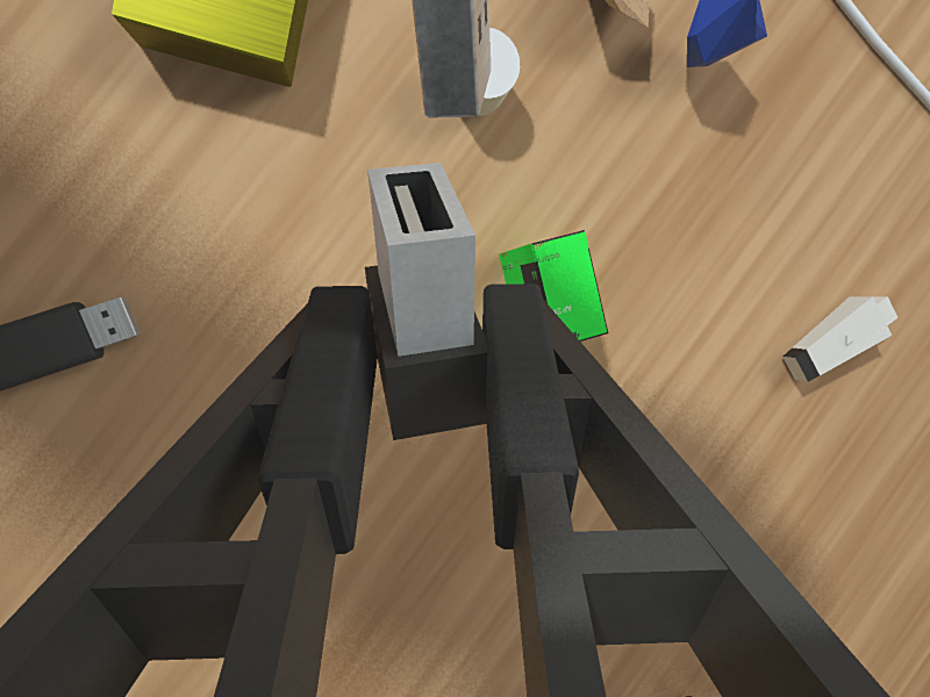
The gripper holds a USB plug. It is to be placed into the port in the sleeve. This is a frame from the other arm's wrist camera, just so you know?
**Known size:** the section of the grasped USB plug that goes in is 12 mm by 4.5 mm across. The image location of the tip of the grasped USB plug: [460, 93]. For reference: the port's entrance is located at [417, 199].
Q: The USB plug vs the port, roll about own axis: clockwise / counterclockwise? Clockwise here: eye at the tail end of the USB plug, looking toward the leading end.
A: clockwise
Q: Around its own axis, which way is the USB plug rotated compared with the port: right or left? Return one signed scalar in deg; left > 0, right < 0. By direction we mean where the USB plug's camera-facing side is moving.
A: 20
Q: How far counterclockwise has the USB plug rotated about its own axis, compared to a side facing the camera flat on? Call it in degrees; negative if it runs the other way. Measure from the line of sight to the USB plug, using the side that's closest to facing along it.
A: -8
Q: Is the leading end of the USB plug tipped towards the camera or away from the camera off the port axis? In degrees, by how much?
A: towards, 1°
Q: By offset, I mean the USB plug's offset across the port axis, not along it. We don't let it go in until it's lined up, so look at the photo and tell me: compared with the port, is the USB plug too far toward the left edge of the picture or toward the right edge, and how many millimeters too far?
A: Toward the right edge, 4.2 mm
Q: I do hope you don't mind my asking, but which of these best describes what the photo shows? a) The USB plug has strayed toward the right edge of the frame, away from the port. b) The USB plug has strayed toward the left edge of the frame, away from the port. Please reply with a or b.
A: a
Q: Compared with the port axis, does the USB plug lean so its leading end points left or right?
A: right
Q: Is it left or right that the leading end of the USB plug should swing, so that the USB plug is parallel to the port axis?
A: left
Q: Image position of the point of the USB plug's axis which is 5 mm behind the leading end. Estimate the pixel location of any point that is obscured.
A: [456, 30]
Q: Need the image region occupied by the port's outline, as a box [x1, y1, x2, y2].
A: [384, 170, 454, 234]
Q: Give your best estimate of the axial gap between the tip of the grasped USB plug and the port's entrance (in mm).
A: 9.8 mm
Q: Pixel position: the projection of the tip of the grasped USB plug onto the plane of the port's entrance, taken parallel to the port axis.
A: [460, 195]
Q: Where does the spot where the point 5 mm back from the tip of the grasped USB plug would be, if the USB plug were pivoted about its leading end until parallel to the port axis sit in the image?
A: [460, 30]
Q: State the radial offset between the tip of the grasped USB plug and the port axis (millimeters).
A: 4.3 mm
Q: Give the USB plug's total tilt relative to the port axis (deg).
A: 4°
